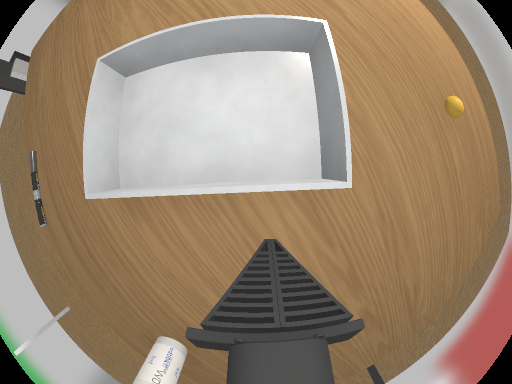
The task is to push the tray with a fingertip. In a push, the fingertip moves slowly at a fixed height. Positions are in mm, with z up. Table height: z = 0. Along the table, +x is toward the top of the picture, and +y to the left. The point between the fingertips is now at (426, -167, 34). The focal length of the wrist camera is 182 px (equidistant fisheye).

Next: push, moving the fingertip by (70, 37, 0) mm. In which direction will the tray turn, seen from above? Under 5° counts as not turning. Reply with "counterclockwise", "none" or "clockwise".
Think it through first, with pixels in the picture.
The push goes from (270, 244) to (217, 146).
In the picture, it goes mostly up.
The center of mass is at (200, 107). Projected to the push's height, it's at (194, 100).
The push's line passes through the center of mass.
Pushing up, through the center of mass, slides it with almost no turn.
Answer: none

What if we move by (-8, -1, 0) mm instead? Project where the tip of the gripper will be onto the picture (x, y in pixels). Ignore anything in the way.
(271, 253)
